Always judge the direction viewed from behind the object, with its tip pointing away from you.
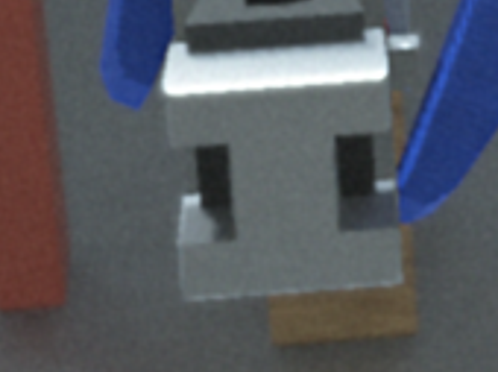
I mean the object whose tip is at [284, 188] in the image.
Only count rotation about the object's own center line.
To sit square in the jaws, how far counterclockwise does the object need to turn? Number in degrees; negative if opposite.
28

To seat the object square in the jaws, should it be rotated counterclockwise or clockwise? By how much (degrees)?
Counterclockwise, 28°
